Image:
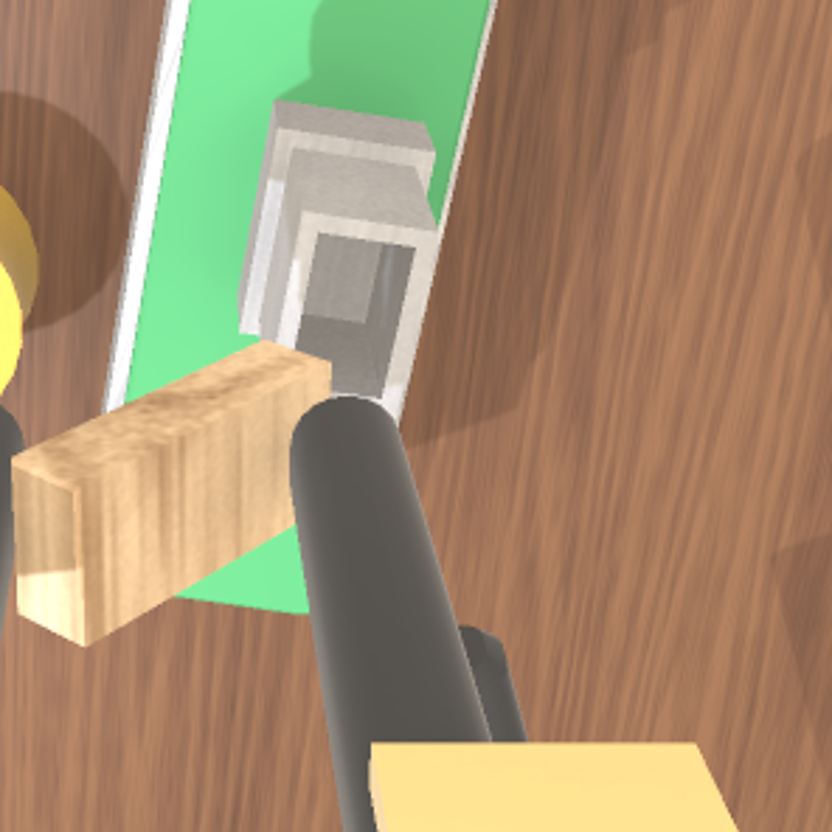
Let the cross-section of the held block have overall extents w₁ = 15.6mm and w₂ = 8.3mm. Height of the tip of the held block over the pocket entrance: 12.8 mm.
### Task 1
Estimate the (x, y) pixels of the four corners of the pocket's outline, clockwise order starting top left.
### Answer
[318, 232], [416, 247], [381, 399], [287, 385]
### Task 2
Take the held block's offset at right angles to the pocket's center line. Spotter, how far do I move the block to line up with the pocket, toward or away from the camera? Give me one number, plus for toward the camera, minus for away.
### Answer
+4.7 mm
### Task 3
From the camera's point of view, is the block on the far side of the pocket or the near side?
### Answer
The far side
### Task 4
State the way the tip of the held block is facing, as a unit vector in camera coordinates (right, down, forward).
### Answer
[0.68, -0.29, 0.68]
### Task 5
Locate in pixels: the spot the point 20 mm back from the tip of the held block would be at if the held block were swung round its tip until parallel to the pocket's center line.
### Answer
[309, 520]
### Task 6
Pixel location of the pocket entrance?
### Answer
[350, 317]
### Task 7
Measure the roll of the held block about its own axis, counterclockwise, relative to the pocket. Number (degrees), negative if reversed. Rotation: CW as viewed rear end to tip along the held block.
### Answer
9
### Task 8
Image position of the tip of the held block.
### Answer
[298, 421]
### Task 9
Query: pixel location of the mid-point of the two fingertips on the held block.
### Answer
[157, 454]
